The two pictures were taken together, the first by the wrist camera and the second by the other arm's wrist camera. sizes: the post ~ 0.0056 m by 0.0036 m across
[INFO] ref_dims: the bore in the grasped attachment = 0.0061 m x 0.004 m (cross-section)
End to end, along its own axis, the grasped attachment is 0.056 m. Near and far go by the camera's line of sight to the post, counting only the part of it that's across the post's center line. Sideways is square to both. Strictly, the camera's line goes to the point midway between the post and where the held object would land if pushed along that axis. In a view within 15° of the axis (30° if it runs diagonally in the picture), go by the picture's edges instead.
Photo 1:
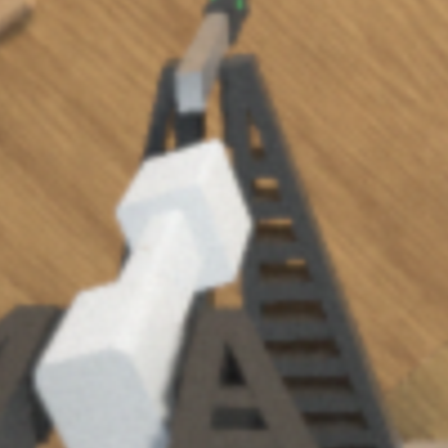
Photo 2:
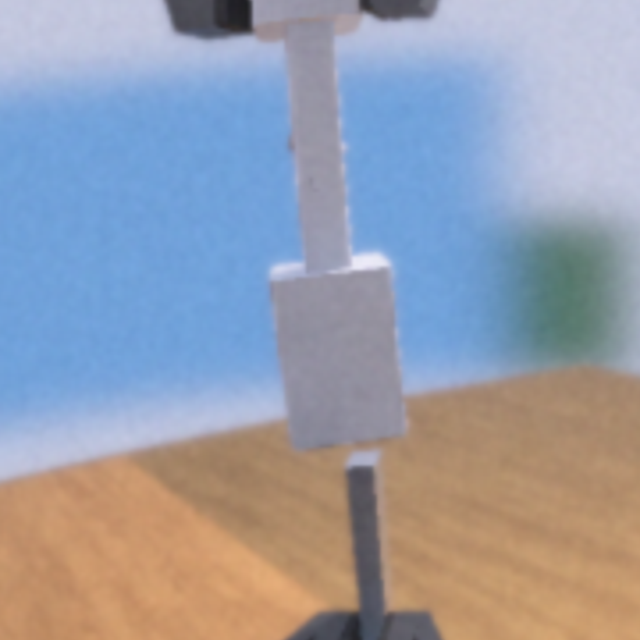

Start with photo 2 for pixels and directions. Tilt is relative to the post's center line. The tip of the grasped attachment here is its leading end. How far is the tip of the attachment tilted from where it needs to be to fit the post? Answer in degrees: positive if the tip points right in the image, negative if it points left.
+3°
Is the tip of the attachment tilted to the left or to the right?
The tip is tilted to the right.
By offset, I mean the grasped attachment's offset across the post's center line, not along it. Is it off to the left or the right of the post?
left
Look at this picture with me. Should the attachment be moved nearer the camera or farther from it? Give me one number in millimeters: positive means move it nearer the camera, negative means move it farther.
-12.6 mm
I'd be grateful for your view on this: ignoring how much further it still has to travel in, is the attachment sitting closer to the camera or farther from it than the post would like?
closer
